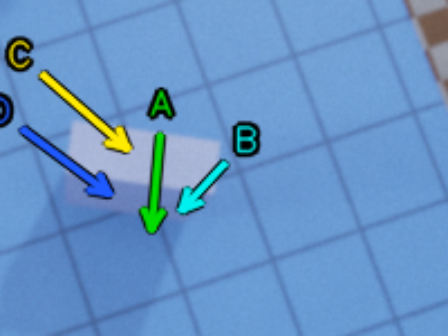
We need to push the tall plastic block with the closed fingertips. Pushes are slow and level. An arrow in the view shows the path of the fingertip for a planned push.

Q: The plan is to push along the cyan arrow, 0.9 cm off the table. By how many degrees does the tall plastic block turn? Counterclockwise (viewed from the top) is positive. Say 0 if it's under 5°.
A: -9
